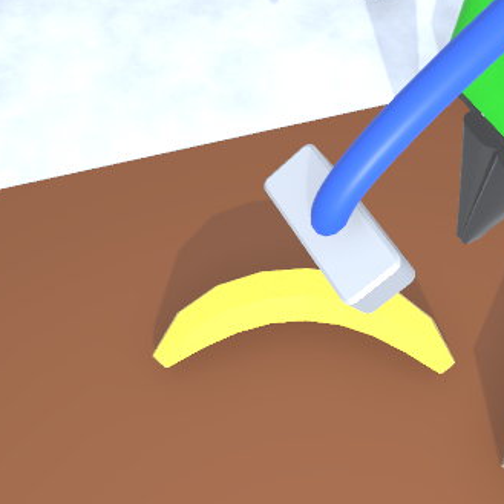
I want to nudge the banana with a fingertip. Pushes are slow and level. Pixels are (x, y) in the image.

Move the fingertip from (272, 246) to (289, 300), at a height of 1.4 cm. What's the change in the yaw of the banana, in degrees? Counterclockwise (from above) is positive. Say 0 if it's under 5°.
11
